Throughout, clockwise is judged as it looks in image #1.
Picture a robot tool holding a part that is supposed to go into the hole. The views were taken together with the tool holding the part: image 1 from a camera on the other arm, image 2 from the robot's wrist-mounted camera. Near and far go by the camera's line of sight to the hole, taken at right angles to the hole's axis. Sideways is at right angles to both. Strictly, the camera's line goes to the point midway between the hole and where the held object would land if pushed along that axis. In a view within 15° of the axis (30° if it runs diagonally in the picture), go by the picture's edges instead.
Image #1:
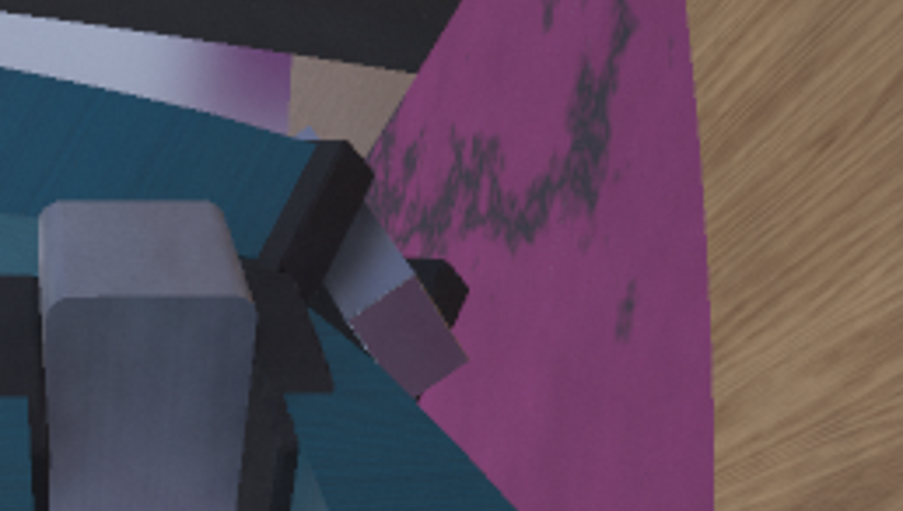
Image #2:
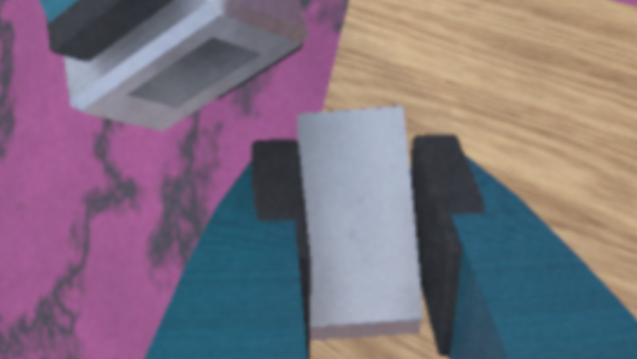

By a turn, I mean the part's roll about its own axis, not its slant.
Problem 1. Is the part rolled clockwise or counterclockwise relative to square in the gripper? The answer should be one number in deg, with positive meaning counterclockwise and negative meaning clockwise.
-6
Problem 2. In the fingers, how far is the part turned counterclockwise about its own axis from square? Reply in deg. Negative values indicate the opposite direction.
-6
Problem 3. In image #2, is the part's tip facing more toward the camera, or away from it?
away
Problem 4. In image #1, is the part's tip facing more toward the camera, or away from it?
toward
